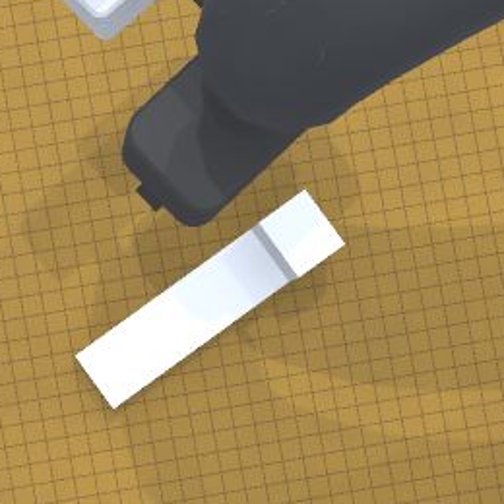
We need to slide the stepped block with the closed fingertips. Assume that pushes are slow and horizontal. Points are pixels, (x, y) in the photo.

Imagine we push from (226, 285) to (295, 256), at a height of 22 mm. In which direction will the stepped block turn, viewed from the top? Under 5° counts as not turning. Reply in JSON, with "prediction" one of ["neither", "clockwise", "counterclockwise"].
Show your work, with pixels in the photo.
In the photo, it goes mostly right.
The center of mass is at (227, 286).
The push's line passes through the center of mass.
Pushing right, through the center of mass, slides it with almost no turn.
Answer: {"prediction": "neither"}
